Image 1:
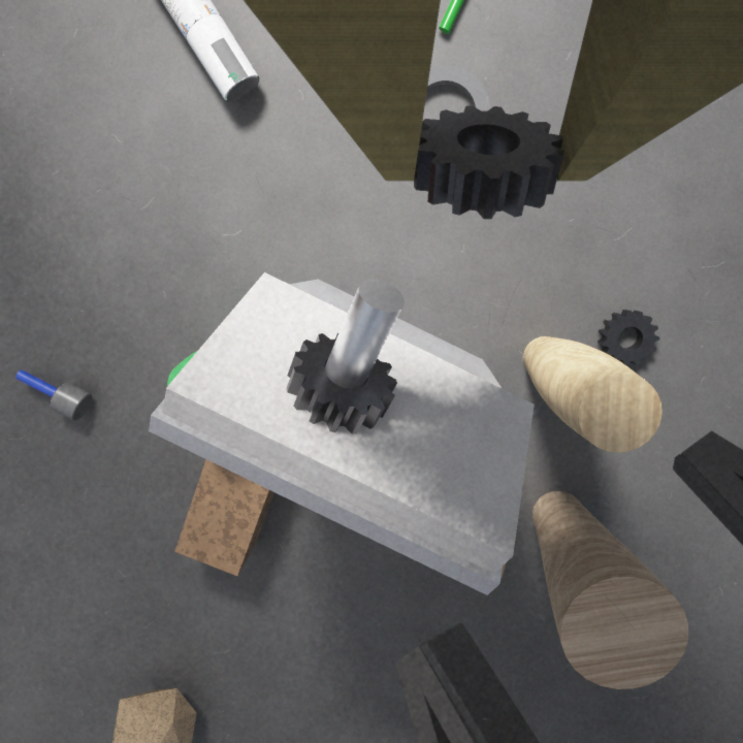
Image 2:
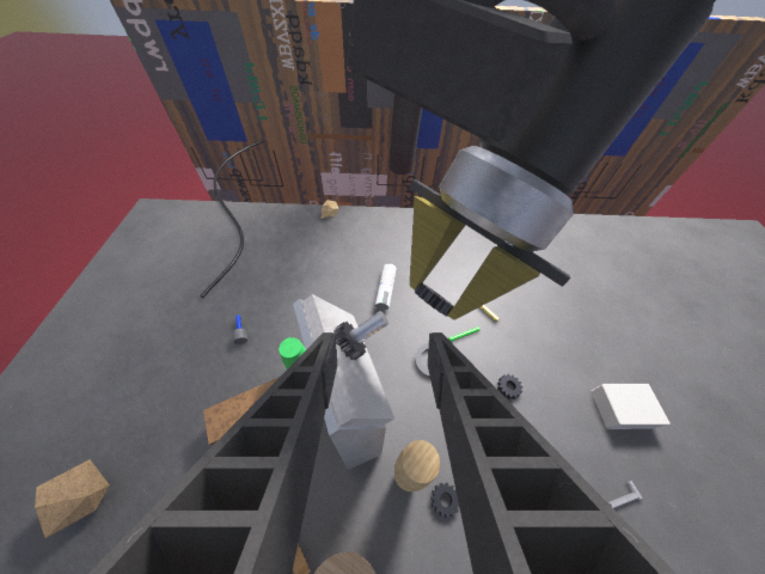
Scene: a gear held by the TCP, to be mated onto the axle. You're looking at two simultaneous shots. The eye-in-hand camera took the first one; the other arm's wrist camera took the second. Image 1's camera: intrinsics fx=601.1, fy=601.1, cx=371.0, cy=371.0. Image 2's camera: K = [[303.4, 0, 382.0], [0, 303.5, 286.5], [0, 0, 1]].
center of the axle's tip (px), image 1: [381, 295]
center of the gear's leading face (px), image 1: [482, 178]
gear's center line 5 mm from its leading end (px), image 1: [486, 152]
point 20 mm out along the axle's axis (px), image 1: [417, 215]
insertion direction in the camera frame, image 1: [-0.33, 0.66, 0.68]
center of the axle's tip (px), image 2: [384, 317]
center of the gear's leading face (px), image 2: [430, 304]
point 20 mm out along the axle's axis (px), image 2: [409, 301]
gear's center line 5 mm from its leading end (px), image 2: [435, 297]
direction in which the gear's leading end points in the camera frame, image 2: [-0.58, 0.80, 0.14]
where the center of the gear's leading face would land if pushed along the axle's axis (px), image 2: [391, 329]
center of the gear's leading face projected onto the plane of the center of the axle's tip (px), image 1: [419, 300]
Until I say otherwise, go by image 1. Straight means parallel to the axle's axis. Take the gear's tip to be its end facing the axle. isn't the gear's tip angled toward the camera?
no
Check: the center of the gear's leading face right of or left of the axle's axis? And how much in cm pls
right, 0.76 cm
